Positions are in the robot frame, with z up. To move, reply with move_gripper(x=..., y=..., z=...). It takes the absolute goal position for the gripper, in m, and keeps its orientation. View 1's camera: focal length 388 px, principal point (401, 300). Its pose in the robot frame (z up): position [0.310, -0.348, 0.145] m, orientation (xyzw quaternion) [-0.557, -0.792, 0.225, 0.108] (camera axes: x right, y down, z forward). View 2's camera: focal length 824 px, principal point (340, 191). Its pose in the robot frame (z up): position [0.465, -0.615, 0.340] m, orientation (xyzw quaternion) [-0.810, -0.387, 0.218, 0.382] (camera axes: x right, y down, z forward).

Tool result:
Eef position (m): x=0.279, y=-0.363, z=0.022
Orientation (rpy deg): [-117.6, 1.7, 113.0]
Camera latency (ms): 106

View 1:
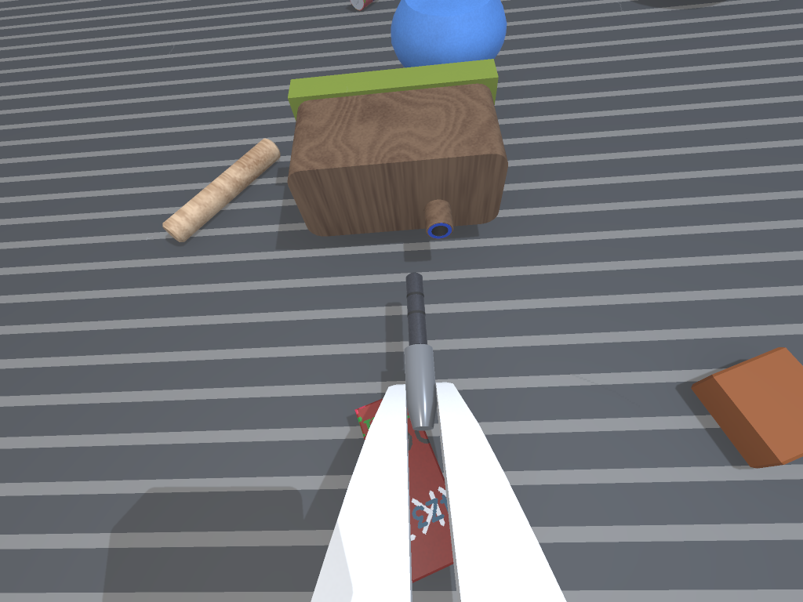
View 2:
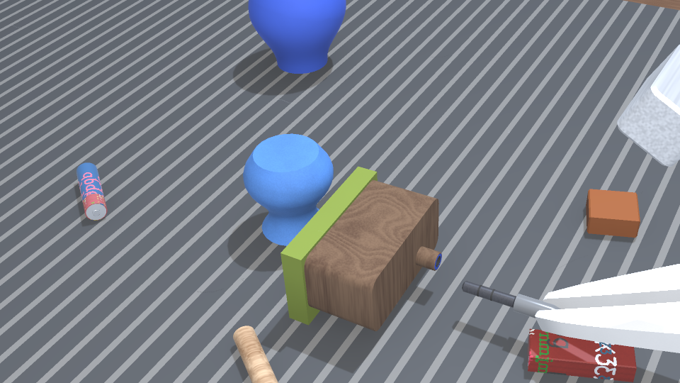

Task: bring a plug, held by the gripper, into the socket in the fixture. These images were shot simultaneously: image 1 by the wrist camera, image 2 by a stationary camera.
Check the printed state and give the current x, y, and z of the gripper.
x=0.279, y=-0.363, z=0.022
